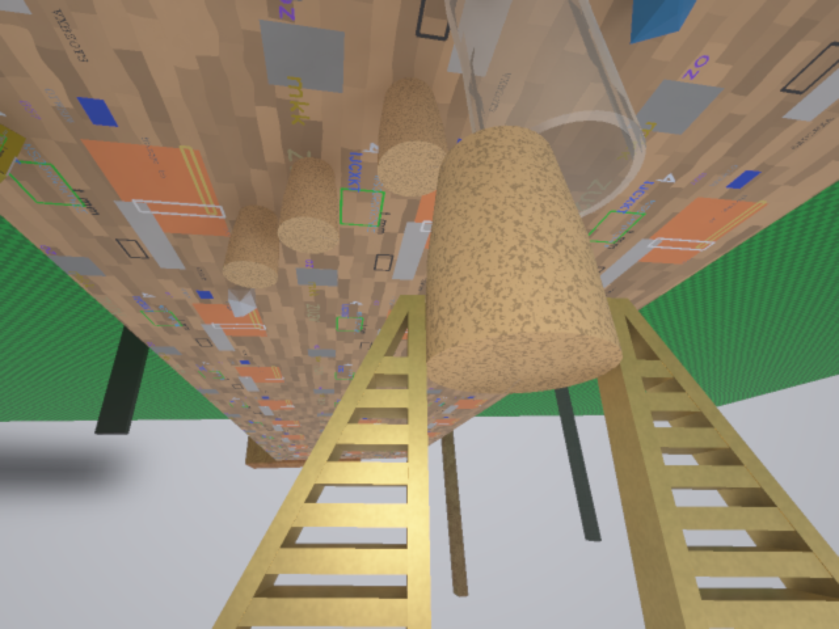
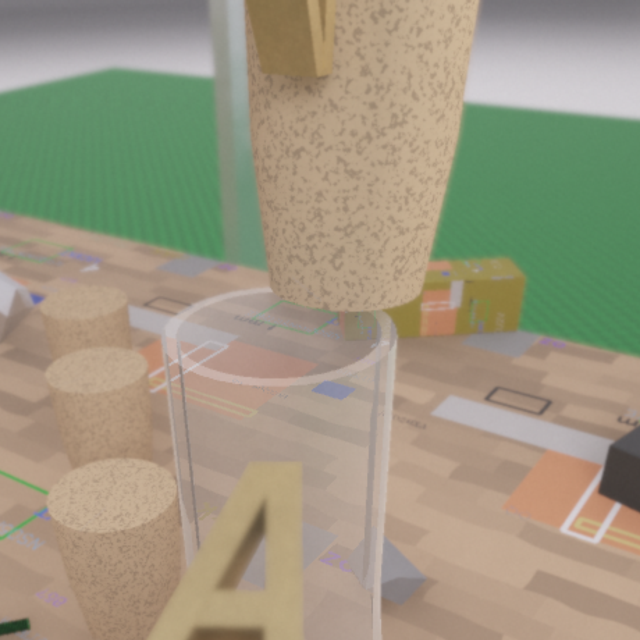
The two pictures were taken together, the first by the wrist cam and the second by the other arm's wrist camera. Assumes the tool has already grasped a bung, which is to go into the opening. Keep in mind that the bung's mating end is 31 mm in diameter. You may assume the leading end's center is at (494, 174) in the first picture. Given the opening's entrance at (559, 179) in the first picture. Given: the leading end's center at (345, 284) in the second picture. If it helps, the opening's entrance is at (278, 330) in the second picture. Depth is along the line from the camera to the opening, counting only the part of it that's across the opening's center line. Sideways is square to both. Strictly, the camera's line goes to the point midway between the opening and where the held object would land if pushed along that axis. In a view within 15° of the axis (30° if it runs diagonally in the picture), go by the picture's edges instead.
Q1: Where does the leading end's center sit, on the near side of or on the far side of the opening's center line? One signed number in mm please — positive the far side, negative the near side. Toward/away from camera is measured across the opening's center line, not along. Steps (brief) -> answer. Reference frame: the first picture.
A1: The first picture: leading end at (494, 174), opening at (559, 179)
The second picture: leading end at (345, 284), opening at (278, 330)
Let g be the gap along the axis, d the offset away from the first picture's camera, and s the offset to the right in the first picture
s ≈ -13.3 mm
In the first picture it looks -6.0 mm out along the axis: 0.77 g + 0.64 d + 0.05 s = -6.0
In the second picture it looks 11.2 mm across the axis (right is positive): -1.0 d - 0.03 s = 11.2
Solving: g = 2.0 mm, d = -10.8 mm
Answer: -10.8
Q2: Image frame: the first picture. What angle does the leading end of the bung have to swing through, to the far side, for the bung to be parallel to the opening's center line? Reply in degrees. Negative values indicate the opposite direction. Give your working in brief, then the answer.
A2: Leading end at (494, 174)
30 mm back along its center line: (508, 291)
If it were straight, that would be at (516, 291)
The difference has a component of 1.9 px to the near side
At about 2.43 px/mm, that's 1.9 / 2.43 = 0.8 mm
Its back end leans asin(0.8 / 30) = 2° that way, so its leading end points to the far side
Answer: -2
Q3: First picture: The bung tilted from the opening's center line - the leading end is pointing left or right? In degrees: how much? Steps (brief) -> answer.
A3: Leading end at (494, 174)
30 mm back along its center line: (508, 291)
If it were straight, that would be at (516, 291)
The difference has a component of 7.1 px left
At about 5.4 px/mm, that's 7.1 / 5.4 = 1.3 mm
Its back end leans asin(1.3 / 30) = 2° that way, so its leading end points right
Answer: 2° right
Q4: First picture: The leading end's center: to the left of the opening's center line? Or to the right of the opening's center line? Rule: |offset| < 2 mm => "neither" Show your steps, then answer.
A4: Leading end at (494, 174), opening at (559, 179)
Gap along the axis ≈ 2.1 mm
Pushed straight in, it lands at (493, 167)
Its miss has a component of 62.0 px left
Scale that way ≈ 4.65 px/mm
Offset = 62.0 / 4.65 = 13.3 mm
Answer: left
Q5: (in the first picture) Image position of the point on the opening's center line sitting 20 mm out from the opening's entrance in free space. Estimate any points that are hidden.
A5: (578, 249)
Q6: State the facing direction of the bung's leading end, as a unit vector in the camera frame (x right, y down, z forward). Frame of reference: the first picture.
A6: [0.01, -0.90, 0.43]
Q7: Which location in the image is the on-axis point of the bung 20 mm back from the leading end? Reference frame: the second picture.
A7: (352, 155)
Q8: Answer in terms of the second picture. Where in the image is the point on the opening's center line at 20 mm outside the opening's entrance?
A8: (275, 197)
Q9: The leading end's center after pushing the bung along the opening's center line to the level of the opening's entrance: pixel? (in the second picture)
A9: (345, 296)
